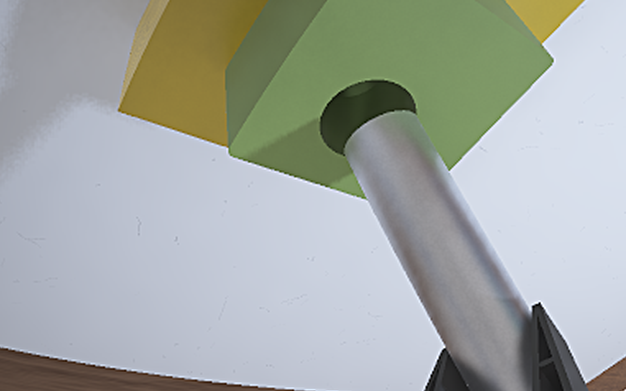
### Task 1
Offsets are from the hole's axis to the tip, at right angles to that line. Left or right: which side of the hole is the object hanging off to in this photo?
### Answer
right
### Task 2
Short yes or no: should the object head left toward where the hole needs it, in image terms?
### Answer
Yes
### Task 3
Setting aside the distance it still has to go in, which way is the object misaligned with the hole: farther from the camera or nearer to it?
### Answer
Farther
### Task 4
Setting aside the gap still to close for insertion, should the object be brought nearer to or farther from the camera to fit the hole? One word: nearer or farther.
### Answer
nearer
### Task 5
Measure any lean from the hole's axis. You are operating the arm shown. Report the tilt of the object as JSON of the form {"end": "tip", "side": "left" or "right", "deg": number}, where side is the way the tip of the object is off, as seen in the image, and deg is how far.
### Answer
{"end": "tip", "side": "left", "deg": 7}
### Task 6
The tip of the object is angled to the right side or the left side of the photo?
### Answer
It is angled to the left side.
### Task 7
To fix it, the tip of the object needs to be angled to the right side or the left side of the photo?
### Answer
It needs to be angled to the right side.
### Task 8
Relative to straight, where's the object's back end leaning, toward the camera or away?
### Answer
It's leaning away from the camera.
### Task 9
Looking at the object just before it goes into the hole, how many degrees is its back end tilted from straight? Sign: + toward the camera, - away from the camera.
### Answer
-19°
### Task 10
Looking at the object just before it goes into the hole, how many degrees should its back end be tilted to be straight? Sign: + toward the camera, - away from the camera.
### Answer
+19°
